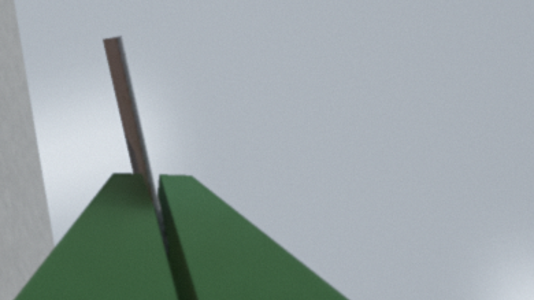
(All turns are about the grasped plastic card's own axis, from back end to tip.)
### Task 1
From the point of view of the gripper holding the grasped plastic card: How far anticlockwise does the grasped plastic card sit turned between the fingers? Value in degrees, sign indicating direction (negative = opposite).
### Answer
15
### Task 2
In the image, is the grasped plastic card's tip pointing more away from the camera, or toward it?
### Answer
away
